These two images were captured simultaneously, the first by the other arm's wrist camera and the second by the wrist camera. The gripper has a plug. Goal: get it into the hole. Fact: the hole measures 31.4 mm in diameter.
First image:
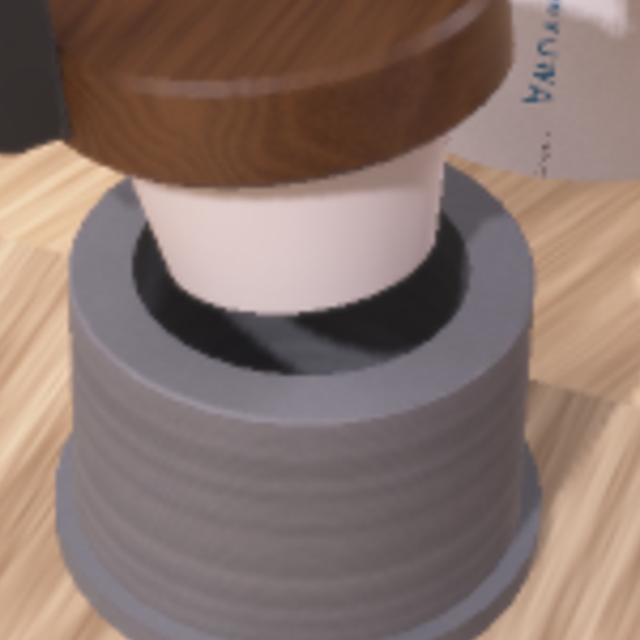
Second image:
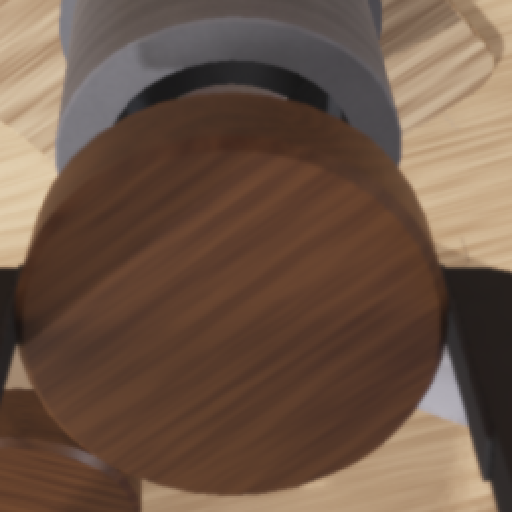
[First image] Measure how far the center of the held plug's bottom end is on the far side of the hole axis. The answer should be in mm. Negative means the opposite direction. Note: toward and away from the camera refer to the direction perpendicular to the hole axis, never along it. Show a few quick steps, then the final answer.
The first image: leading end at (301, 240), hole at (300, 263)
The second image: leading end at (231, 175), hole at (230, 161)
Let g be the gap along the axis, d the offset away from the first image's camera, and s the offset to the right in the first image
s ≈ 0.0 mm
In the first image it looks 2.1 mm out along the axis: 0.78 g + 0.63 d = 2.1
In the second image it looks 1.7 mm out along the axis: 0.69 g - 0.61 d + 0.39 s = 1.7
Solving: g = 2.6 mm, d = 0.1 mm
So: +0.1

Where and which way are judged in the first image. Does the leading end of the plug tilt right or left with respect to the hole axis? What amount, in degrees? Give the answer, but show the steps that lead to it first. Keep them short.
Leading end at (301, 240)
20 mm back along its center line: (274, 47)
If it were straight, that would be at (303, 62)
The difference has a component of 30.3 px left
At about 11.23 px/mm, that's 30.3 / 11.23 = 2.7 mm
Its rear end leans asin(2.7 / 20) = 8° that way, so its leading end points right
So: Right, 8 degrees

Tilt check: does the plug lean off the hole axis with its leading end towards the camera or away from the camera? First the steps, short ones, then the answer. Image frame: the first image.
If it were straight, the plug would be seen about 52° from end-on
It's seen about 60° from end-on
Its rear end leans 60 - 52 = 8° away from the camera, so its leading end points towards the camera
So: Towards

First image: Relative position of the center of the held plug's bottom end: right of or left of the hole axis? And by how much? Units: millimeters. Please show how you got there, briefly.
Leading end at (301, 240), hole at (300, 263)
Gap along the axis ≈ 2.6 mm
Pushed straight in, it lands at (300, 263)
Its miss has a component of 0.2 px left
Scale that way ≈ 10.81 px/mm
Offset = 0.2 / 10.81 = 0.0 mm
So: 0.0 mm

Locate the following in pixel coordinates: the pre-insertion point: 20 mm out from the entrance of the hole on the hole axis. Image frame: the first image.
(303, 87)

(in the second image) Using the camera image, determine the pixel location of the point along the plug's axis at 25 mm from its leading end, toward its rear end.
(231, 317)

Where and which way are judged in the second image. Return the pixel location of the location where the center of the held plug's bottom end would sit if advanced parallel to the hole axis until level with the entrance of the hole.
(230, 160)

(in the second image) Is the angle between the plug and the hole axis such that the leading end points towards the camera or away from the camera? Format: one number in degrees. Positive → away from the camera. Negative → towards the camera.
+11

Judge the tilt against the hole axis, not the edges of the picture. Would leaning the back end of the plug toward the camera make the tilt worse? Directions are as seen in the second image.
Yes
